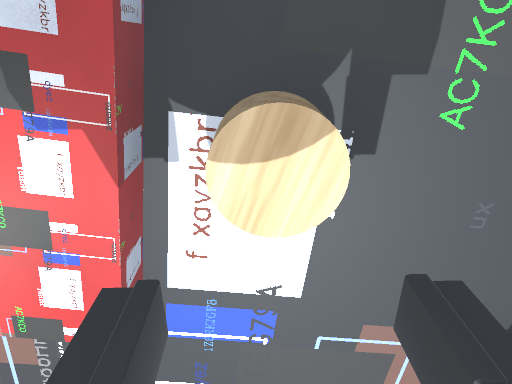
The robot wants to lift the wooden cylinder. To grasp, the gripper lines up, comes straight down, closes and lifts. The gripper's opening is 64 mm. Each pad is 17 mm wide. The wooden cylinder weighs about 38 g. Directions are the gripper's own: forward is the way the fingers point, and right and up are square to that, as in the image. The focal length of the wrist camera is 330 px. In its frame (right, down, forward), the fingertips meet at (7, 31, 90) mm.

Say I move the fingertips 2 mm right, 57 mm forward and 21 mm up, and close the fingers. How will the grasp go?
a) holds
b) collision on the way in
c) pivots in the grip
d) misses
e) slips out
a

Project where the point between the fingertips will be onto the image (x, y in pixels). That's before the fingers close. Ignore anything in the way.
(274, 161)

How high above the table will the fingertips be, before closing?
15 mm
